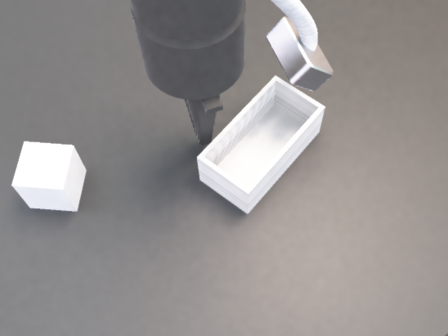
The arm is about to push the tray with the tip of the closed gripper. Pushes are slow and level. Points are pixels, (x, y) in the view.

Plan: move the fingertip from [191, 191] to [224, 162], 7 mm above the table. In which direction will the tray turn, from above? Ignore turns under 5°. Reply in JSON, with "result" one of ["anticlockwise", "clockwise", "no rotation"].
{"result": "clockwise"}
